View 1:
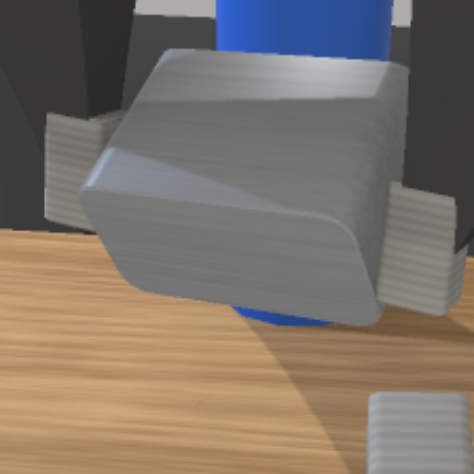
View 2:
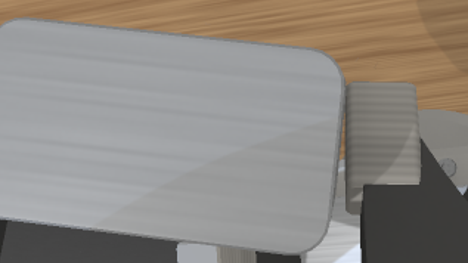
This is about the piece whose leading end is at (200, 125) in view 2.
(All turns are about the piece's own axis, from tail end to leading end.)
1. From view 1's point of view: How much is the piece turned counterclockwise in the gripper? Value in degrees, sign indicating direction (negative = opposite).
5
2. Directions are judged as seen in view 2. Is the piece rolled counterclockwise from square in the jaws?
no
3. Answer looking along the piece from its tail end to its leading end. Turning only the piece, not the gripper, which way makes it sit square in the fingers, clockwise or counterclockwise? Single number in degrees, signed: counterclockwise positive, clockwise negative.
5
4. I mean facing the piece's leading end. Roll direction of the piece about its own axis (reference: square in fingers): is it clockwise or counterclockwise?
counterclockwise
